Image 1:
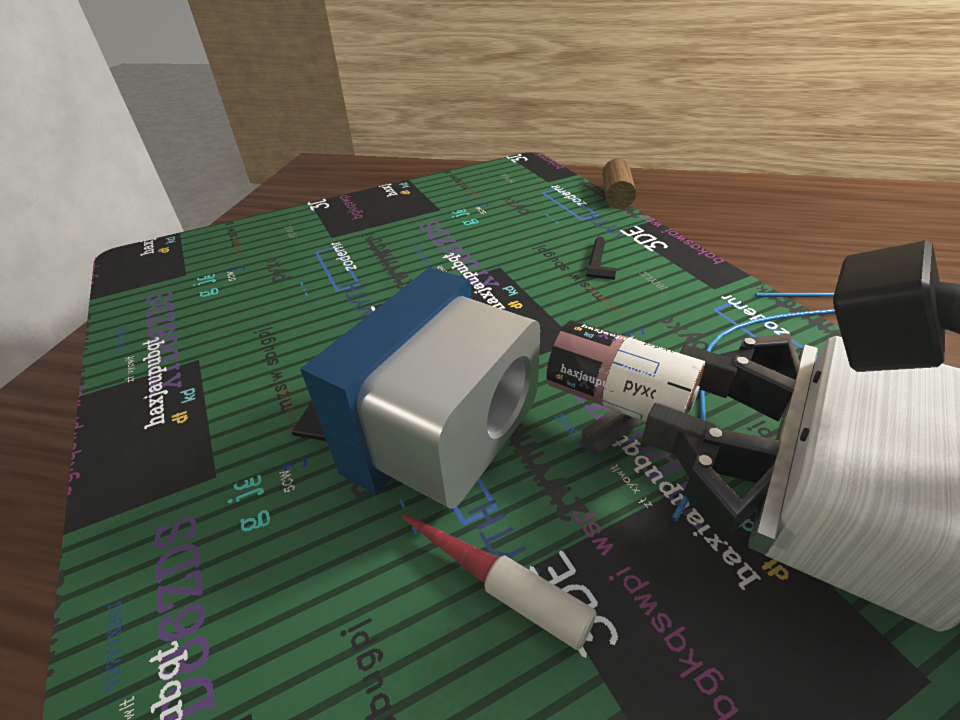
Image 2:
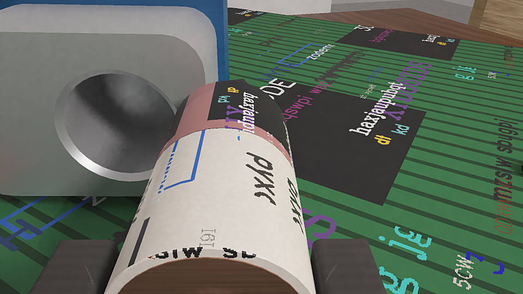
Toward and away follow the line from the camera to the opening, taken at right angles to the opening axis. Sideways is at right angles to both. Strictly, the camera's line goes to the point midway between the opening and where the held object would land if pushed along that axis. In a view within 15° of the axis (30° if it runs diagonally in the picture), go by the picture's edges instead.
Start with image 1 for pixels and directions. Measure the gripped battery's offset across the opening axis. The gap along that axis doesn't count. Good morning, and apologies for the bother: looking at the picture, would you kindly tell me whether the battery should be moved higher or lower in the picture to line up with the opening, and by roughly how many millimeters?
Lower, by 27 mm
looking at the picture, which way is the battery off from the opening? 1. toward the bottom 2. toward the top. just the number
2
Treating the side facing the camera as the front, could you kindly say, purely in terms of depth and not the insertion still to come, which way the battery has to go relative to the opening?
Toward the front
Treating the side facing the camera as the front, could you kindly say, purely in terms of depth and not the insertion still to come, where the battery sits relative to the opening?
Behind it
